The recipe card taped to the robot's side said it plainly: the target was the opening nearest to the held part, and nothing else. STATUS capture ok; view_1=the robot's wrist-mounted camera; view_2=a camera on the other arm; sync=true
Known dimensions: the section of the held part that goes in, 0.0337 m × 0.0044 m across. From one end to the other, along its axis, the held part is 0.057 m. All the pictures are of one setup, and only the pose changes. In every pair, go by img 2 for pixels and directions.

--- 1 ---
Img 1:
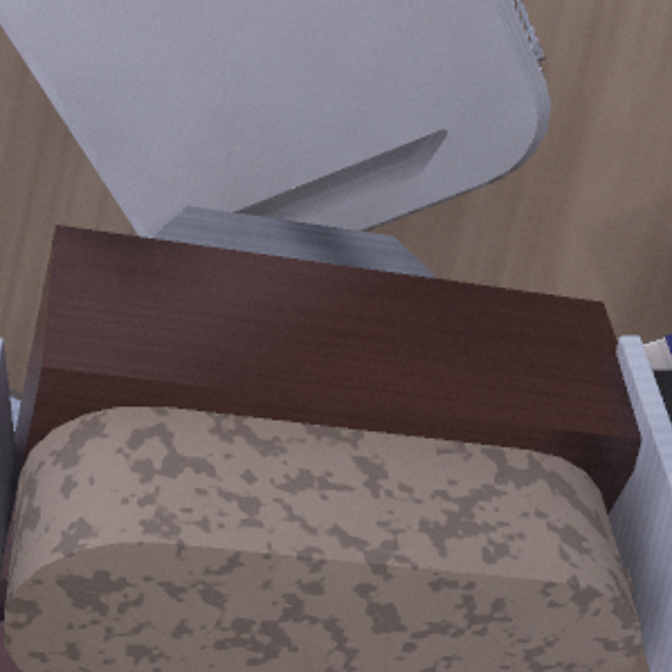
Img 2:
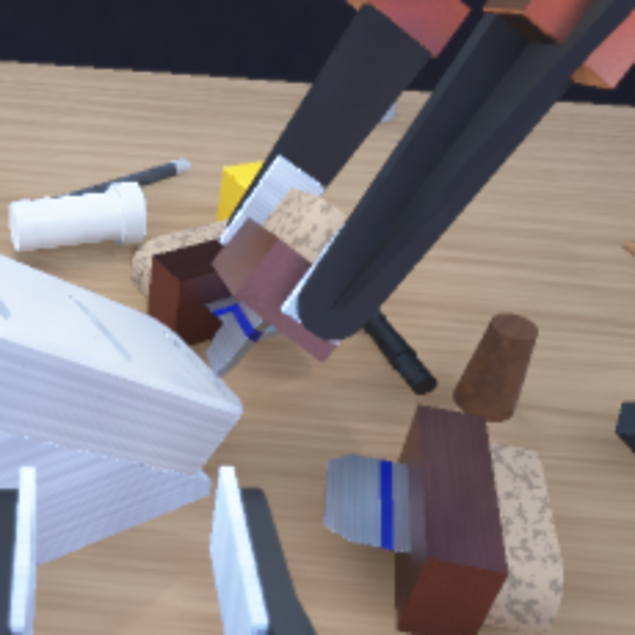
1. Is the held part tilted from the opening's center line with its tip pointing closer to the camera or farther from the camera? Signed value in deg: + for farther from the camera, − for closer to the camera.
-4
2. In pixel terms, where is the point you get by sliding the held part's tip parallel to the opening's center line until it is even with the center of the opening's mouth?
(208, 374)
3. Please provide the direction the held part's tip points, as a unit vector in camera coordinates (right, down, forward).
[-0.60, 0.77, 0.21]

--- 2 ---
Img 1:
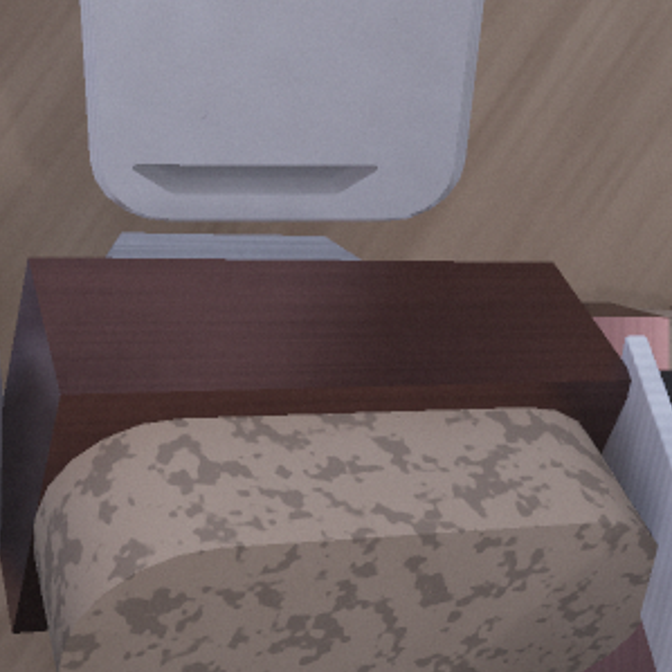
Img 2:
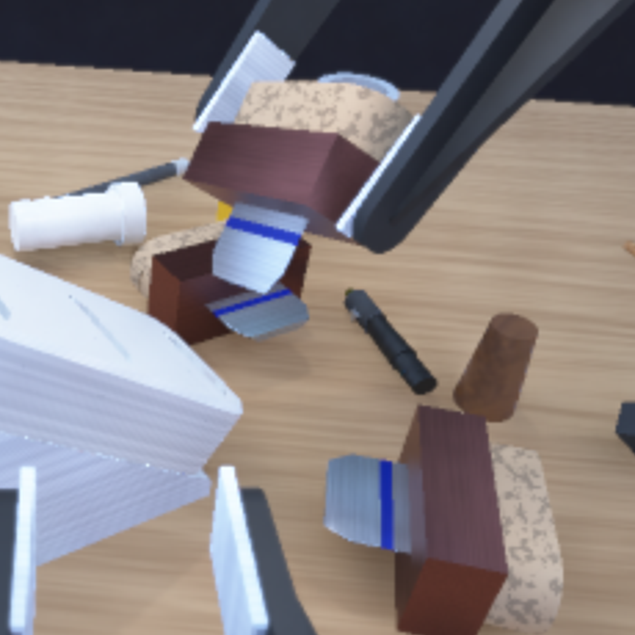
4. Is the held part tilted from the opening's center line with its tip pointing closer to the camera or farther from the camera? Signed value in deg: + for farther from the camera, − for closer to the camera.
-10
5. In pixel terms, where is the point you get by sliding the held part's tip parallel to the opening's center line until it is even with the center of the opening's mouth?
(184, 365)
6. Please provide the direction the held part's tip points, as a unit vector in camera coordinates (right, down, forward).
[-0.41, 0.91, 0.08]

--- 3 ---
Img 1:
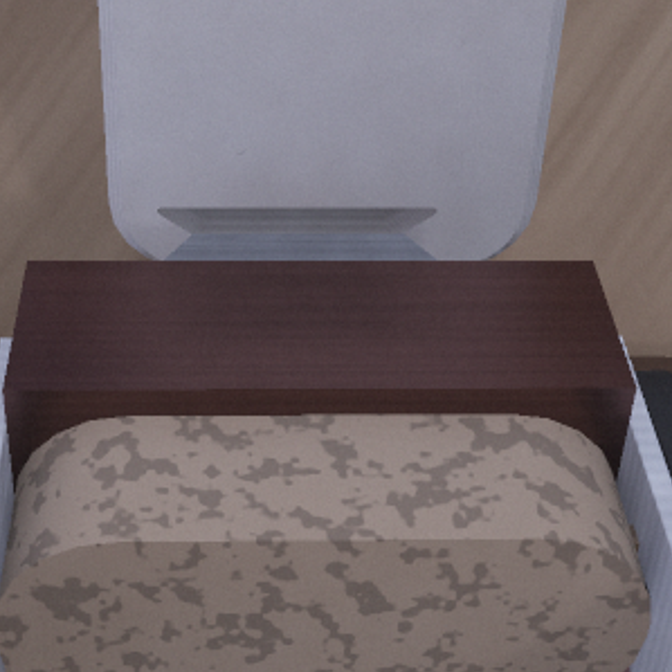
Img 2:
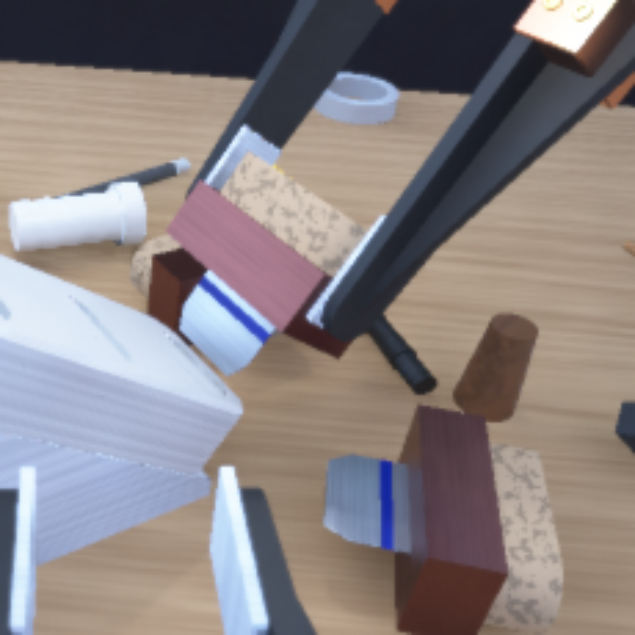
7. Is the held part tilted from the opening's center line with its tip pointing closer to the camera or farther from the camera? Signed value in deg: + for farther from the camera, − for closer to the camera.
0
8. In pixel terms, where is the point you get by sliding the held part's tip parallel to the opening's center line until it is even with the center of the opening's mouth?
(197, 364)
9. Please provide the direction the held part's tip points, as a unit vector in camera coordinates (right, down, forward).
[-0.55, 0.79, 0.27]

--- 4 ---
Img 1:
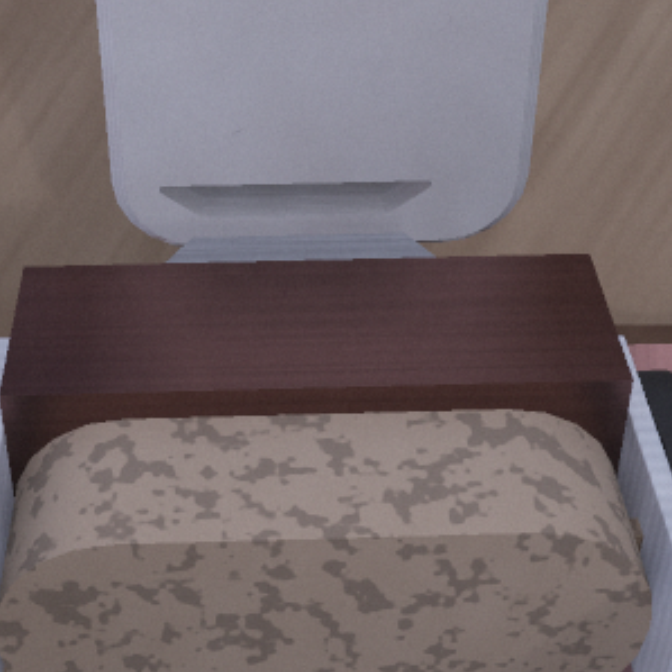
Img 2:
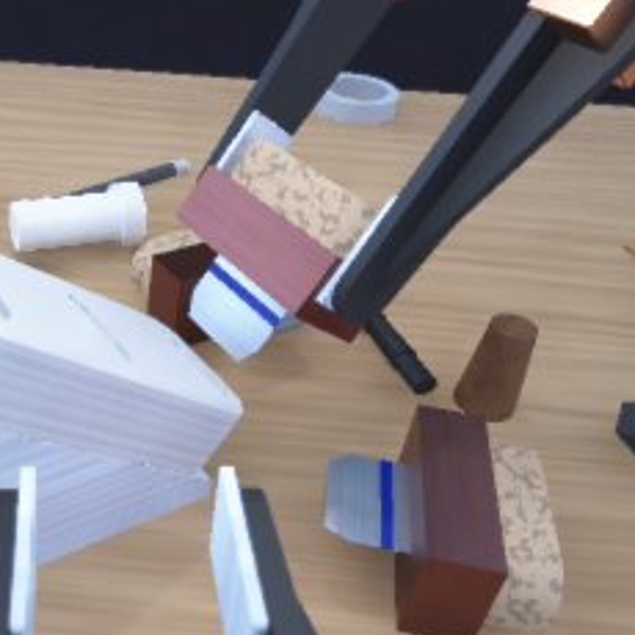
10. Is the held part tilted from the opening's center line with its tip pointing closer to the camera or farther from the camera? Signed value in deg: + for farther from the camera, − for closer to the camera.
0
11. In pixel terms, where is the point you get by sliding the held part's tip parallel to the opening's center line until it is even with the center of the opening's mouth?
(197, 364)
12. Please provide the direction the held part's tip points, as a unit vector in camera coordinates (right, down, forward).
[-0.54, 0.80, 0.27]

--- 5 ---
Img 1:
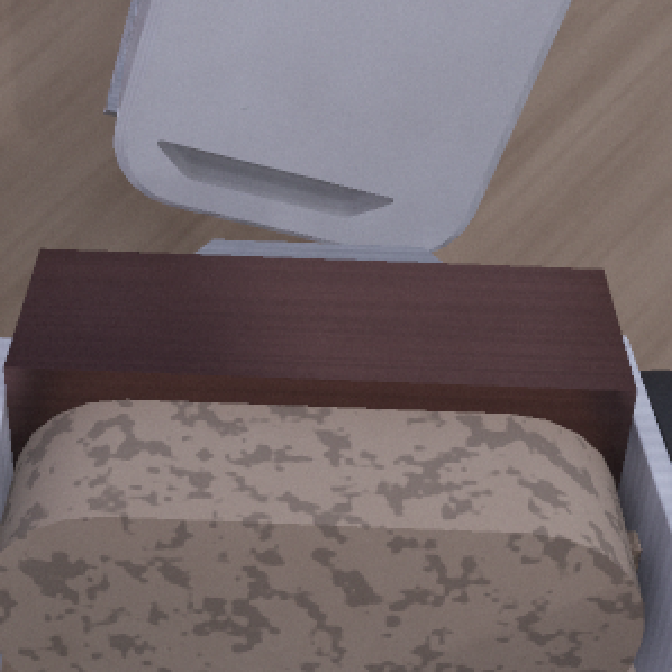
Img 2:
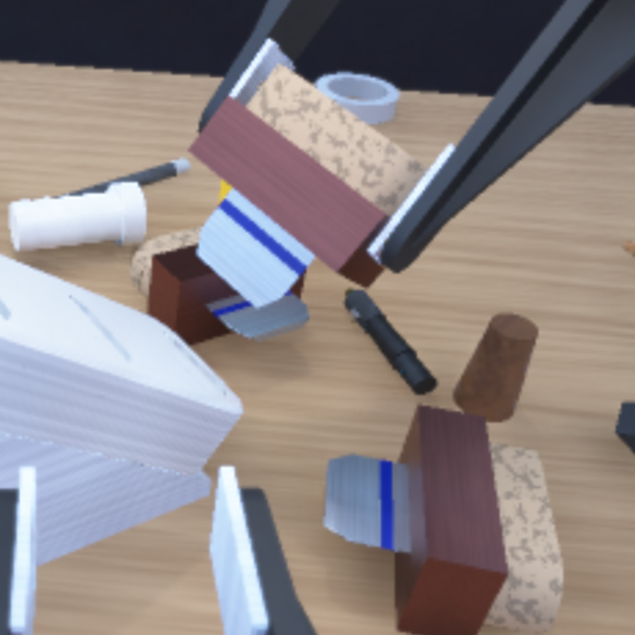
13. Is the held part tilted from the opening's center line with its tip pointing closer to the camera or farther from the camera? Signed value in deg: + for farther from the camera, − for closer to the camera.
1
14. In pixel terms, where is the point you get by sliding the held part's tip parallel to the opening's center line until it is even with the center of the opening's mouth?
(177, 353)
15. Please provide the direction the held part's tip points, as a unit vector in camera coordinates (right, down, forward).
[-0.59, 0.76, 0.29]

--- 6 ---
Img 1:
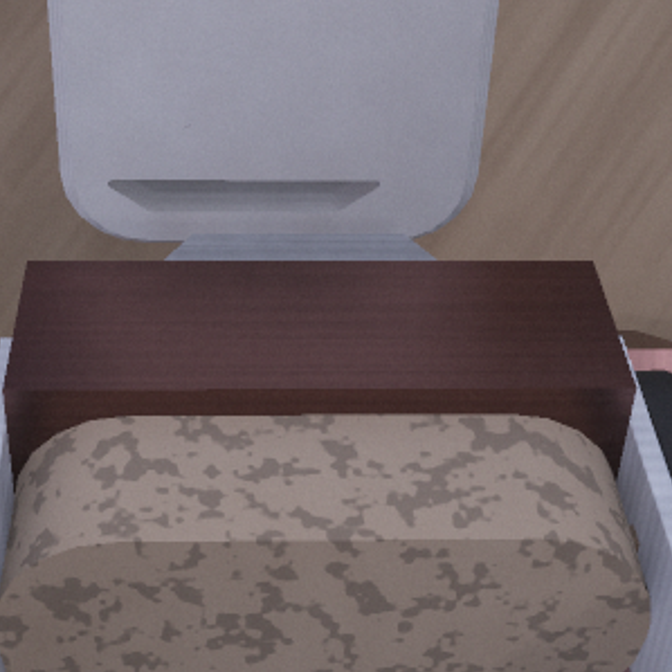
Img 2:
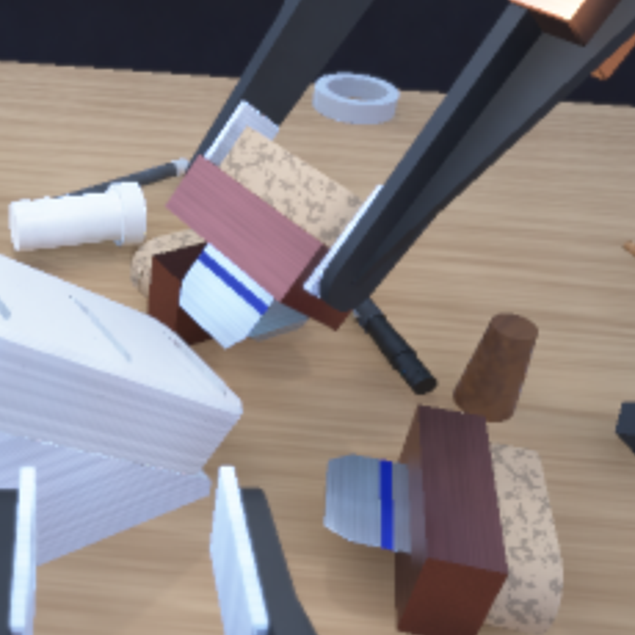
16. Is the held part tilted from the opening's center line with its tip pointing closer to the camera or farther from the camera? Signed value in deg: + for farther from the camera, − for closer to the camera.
0
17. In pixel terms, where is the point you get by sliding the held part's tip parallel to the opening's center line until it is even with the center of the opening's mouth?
(186, 352)
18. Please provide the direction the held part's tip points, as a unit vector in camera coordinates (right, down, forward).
[-0.55, 0.79, 0.27]
